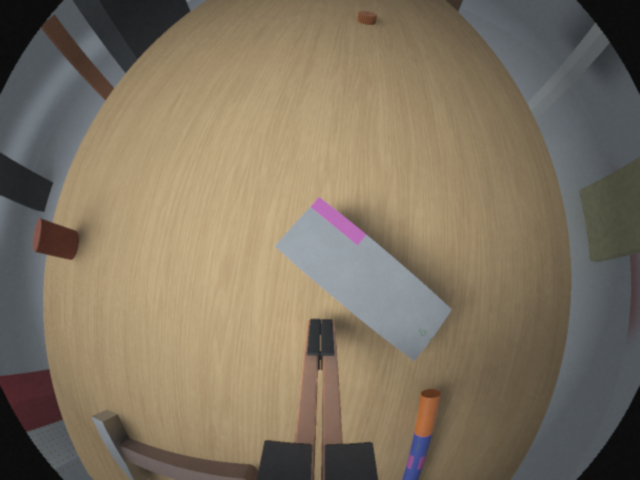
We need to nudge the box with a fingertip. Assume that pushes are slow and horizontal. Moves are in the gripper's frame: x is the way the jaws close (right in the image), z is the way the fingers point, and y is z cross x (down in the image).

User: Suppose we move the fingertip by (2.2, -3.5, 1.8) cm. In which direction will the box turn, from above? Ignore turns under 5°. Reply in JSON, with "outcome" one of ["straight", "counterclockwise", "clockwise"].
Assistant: {"outcome": "clockwise"}

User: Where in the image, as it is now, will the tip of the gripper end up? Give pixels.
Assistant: (354, 269)

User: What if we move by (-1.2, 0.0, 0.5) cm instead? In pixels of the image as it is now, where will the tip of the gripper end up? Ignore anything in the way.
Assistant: (304, 321)
